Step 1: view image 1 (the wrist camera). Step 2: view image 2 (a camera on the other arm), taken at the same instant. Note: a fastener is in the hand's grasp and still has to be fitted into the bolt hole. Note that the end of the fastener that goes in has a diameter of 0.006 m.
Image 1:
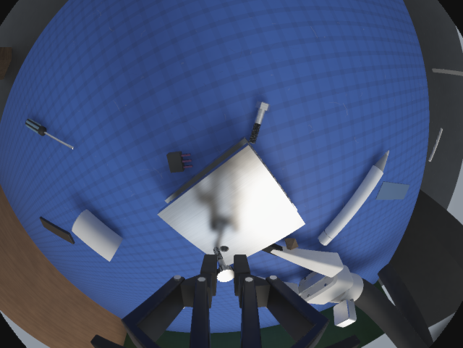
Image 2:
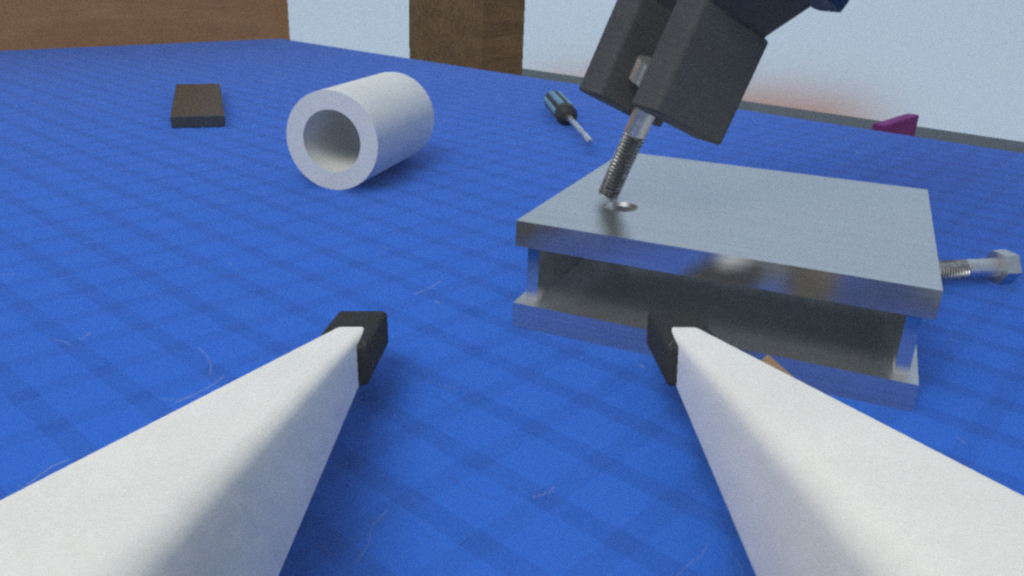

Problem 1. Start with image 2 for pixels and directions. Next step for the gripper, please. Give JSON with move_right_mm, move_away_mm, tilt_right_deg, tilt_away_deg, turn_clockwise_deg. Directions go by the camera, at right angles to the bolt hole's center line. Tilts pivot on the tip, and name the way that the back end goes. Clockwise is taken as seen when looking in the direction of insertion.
{"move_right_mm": 3.8, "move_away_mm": -6.3, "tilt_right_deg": -18, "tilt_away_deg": 6, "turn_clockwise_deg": 0}
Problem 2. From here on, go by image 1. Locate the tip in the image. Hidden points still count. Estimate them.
[216, 249]
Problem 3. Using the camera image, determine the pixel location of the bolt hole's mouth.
[224, 248]
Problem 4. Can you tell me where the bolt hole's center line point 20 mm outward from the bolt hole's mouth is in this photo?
[223, 266]
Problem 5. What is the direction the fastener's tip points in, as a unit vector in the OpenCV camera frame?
[-0.27, -0.19, 0.94]
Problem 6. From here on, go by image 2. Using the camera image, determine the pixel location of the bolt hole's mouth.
[621, 206]
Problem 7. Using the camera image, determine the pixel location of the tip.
[607, 195]
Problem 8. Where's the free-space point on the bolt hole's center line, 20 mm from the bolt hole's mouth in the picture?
[628, 128]
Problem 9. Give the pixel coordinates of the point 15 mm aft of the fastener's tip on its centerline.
[630, 144]
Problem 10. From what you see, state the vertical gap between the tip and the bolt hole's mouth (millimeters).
1.0
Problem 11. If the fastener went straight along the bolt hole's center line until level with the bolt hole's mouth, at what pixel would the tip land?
[607, 199]
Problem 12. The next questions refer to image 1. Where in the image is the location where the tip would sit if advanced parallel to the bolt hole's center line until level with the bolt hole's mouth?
[216, 248]
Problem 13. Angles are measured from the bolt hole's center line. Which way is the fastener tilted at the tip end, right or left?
Left
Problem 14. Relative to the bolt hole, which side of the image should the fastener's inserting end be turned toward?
Right
